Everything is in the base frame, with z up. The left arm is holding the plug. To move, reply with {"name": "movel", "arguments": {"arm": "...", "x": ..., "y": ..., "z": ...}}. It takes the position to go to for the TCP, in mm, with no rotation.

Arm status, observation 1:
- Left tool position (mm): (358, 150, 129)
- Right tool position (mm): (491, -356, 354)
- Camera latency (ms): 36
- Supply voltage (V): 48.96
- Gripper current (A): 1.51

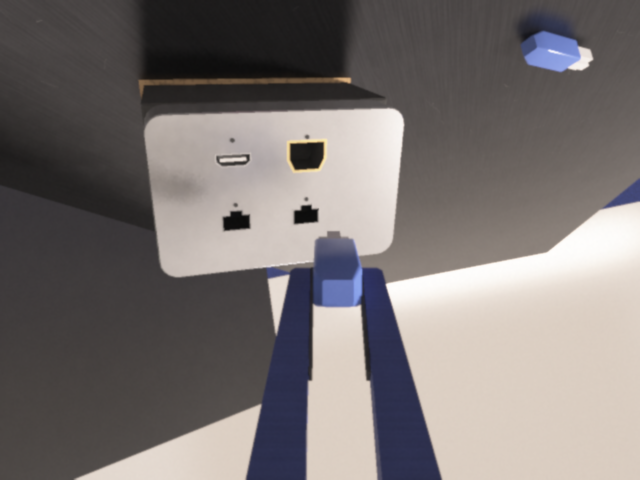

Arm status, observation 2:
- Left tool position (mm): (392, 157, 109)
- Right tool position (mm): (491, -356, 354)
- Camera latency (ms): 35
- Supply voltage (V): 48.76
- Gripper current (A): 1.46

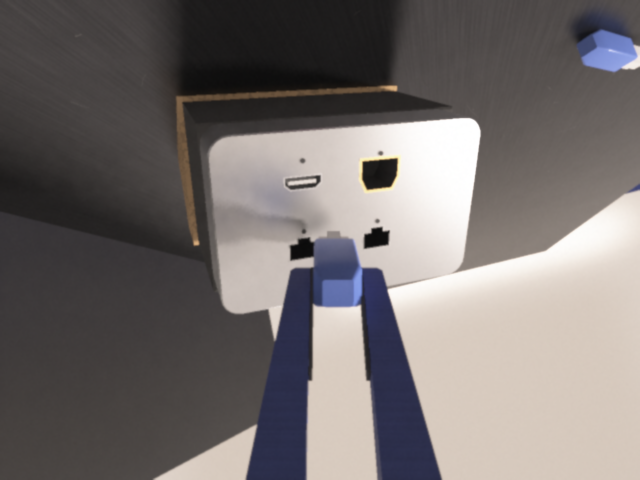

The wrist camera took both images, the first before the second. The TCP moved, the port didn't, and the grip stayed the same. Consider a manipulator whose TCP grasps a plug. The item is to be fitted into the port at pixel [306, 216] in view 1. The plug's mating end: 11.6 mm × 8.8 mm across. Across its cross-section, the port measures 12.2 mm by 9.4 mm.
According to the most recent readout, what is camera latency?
35 ms

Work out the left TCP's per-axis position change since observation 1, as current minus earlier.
(34, 7, -20)
